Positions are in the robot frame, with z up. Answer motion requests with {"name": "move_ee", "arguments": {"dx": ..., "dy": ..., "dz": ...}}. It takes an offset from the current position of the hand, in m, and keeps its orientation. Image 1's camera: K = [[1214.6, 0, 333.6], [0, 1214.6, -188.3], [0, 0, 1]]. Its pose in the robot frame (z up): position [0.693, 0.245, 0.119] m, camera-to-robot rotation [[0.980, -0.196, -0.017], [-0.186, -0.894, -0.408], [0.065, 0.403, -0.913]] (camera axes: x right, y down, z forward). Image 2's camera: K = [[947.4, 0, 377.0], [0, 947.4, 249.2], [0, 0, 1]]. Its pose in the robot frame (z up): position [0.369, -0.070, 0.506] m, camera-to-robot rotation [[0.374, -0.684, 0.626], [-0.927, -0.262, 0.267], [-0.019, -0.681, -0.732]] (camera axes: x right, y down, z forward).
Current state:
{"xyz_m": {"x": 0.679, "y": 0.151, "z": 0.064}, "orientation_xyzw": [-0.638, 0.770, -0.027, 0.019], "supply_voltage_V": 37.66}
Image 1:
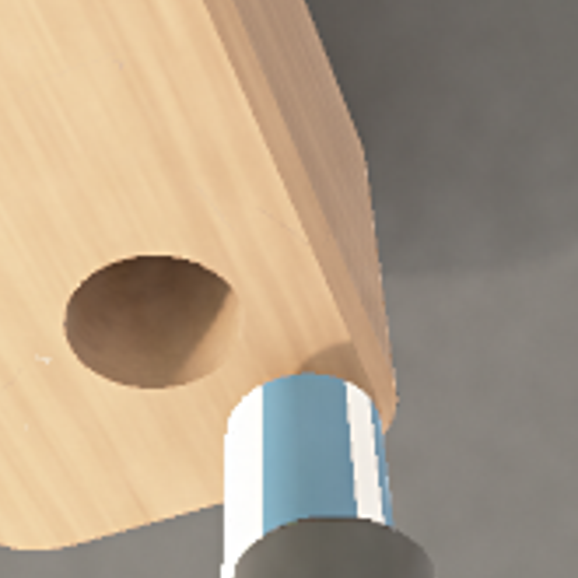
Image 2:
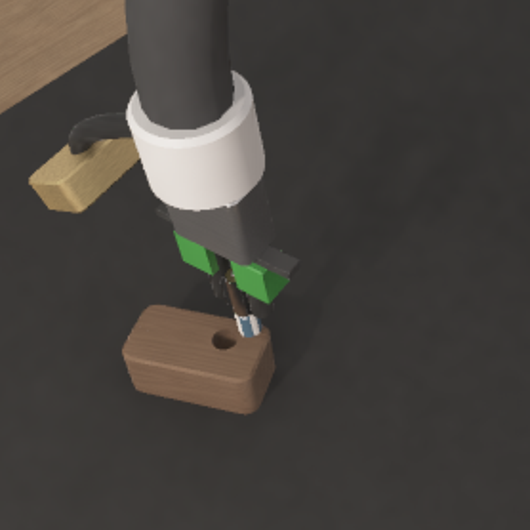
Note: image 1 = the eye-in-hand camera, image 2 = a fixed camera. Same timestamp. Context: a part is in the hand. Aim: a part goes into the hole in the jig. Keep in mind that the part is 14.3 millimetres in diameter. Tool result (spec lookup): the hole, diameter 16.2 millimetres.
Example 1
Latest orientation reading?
[-0.638, 0.770, -0.027, 0.019]
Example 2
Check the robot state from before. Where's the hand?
{"x": 0.679, "y": 0.151, "z": 0.064}
